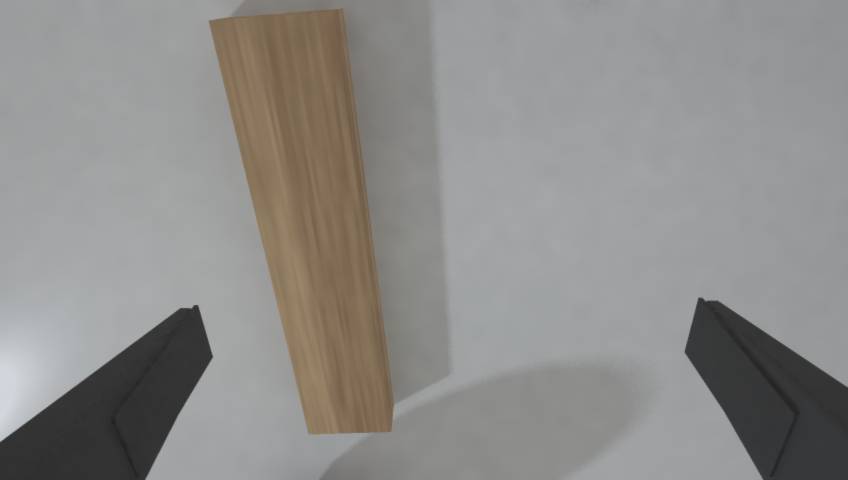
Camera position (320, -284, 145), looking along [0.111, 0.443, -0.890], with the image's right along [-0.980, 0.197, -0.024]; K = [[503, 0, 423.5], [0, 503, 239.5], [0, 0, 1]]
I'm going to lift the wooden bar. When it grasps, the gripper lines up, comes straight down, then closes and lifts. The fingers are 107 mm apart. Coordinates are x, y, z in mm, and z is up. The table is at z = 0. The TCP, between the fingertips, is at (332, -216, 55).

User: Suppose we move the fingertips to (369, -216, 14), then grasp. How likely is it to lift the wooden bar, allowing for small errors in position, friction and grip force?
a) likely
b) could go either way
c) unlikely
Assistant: b

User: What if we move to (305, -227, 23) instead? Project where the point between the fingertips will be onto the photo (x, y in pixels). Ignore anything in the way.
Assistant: (536, 209)

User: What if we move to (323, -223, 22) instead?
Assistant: (470, 230)
